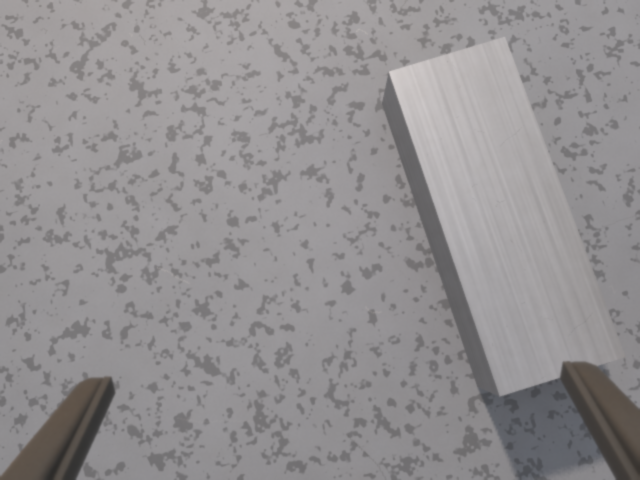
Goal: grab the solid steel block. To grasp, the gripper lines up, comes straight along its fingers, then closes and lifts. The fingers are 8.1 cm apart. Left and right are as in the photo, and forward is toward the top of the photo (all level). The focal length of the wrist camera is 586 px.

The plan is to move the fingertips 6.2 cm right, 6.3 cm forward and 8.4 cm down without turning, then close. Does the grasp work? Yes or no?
No

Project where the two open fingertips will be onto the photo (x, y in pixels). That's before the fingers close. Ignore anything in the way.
(397, 167) and (639, 157)
